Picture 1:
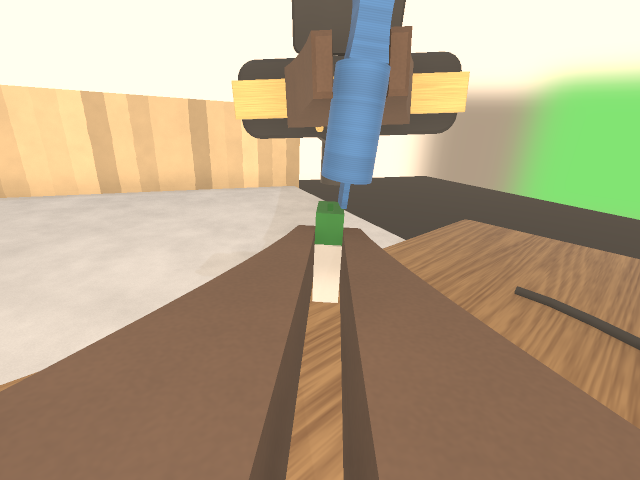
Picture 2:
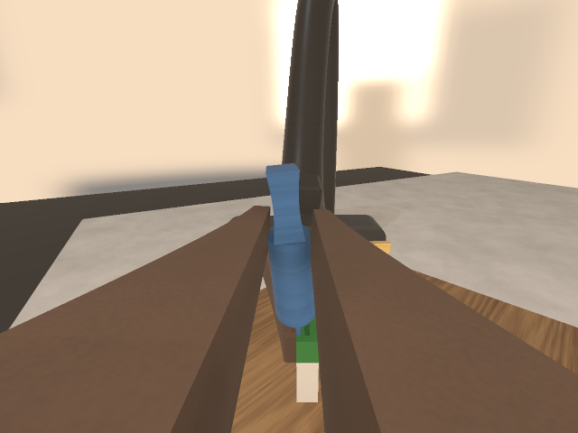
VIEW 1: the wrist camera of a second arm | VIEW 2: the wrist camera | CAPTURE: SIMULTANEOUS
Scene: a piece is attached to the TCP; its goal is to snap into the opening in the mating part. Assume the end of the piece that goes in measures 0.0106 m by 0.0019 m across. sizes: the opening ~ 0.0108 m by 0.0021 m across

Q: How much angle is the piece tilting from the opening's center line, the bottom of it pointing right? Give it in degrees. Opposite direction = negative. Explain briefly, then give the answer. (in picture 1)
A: Bottom at (341, 205)
50 mm back along its center line: (366, 40)
If it were straight, that would be at (353, 39)
The difference has a component of 12.9 px right
At about 3.4 px/mm, that's 12.9 / 3.4 = 3.8 mm
Its top leans asin(3.8 / 50) = 4° that way, so its bottom points left
=> -4

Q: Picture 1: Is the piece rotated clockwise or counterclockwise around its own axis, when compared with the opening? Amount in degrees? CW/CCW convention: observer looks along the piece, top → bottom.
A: 5 deg counterclockwise
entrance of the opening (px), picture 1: (330, 207)
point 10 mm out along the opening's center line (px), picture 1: (332, 178)
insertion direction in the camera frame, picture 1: [-0.05, 0.94, 0.34]
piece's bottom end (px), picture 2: (297, 326)
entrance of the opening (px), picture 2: (306, 326)
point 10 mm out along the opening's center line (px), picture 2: (306, 306)
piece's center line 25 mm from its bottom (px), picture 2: (292, 275)
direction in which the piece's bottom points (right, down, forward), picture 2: [0.09, 0.95, 0.30]
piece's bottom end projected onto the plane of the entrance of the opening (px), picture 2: (297, 328)
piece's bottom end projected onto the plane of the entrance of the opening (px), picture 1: (341, 207)

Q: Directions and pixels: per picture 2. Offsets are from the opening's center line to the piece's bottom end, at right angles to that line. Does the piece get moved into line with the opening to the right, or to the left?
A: right
